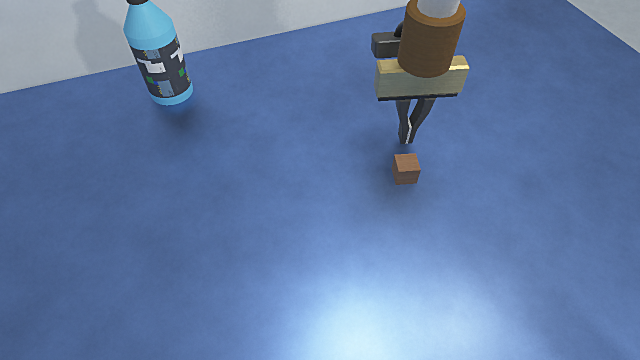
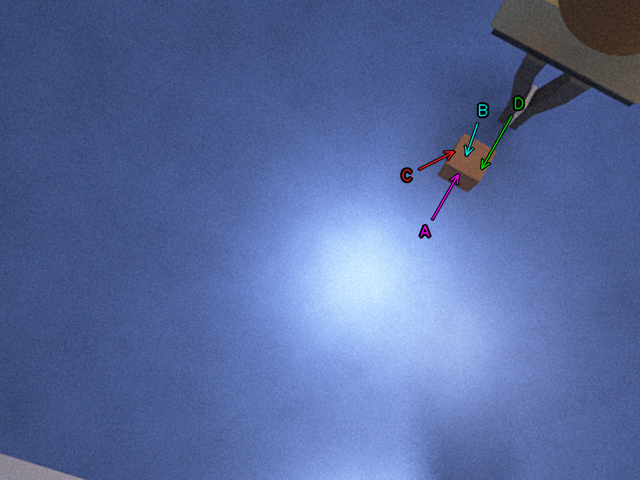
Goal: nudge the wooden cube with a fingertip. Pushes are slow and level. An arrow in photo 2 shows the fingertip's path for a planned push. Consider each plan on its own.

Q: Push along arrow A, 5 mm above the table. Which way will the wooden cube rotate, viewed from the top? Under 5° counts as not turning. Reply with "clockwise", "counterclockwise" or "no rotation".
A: no rotation

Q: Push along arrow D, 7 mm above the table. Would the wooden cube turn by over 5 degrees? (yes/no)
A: yes
